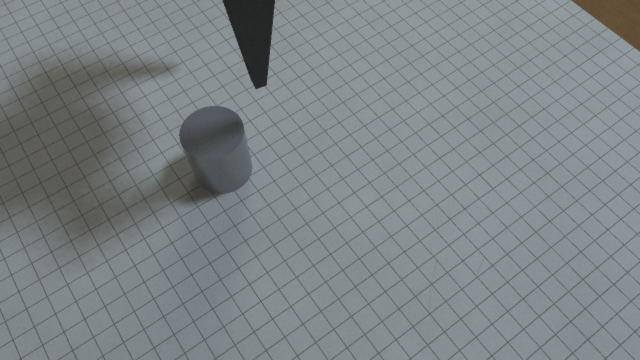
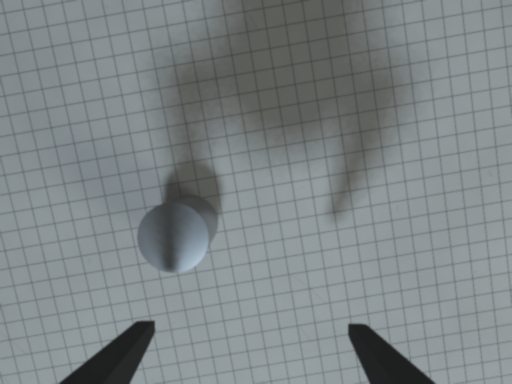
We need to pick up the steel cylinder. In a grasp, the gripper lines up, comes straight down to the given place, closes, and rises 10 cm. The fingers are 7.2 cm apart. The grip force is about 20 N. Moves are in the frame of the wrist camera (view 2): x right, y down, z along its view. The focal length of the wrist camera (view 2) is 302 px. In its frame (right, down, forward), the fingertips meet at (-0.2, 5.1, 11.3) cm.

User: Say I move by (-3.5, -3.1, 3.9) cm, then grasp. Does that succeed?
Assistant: Yes

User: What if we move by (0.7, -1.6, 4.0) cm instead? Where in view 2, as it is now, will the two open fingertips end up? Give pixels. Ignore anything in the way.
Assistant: (194, 260) and (337, 262)

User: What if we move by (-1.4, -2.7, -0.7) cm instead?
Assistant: (109, 258) and (314, 261)

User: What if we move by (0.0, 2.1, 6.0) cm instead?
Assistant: (190, 316) and (316, 317)

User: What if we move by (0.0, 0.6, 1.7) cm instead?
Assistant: (168, 322) and (335, 324)
